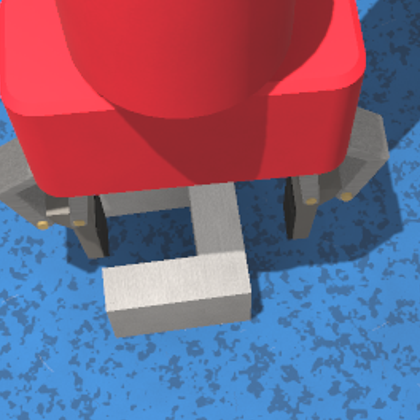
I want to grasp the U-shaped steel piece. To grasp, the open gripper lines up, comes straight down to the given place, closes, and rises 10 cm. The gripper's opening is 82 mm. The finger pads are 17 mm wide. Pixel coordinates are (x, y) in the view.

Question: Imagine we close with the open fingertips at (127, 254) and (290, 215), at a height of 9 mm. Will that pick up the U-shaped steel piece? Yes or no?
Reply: Yes
